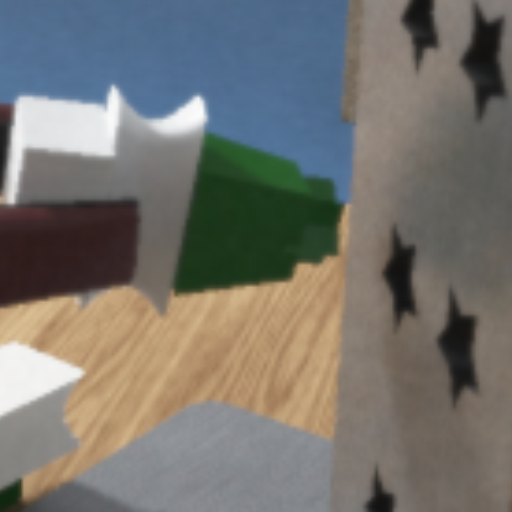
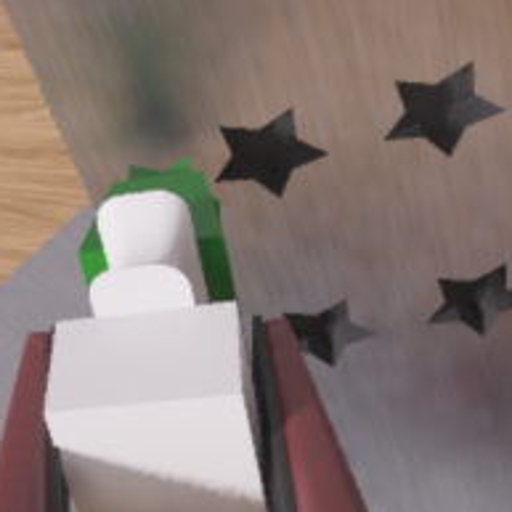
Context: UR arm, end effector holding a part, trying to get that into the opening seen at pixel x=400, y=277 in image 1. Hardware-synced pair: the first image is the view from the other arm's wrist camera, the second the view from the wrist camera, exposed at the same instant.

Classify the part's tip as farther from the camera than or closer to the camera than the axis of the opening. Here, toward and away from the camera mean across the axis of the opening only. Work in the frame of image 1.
Farther
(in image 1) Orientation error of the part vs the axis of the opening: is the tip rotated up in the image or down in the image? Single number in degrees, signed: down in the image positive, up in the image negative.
+8
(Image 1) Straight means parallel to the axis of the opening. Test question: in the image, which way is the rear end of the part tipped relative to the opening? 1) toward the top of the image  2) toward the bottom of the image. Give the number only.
1
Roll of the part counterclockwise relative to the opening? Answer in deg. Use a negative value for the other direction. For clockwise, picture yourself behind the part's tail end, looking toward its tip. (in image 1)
-6
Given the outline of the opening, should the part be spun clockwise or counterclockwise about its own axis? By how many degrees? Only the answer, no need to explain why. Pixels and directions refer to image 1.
Counterclockwise, 6°
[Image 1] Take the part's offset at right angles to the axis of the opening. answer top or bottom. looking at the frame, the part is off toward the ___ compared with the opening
top
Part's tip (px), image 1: [332, 224]
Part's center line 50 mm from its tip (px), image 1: [48, 194]
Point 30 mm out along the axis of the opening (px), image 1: [226, 287]
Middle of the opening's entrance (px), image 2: [266, 154]
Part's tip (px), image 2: [167, 193]
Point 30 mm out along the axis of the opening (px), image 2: [296, 294]
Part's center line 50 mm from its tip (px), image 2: [163, 441]
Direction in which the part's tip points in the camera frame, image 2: [0.10, -0.50, 0.86]
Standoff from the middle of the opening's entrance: 7.6 mm
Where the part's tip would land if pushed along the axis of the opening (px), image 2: [164, 161]
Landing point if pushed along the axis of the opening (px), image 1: [373, 222]
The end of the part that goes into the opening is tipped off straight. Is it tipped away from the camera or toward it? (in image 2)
away
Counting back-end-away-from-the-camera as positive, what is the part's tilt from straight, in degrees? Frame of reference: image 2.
-7 degrees
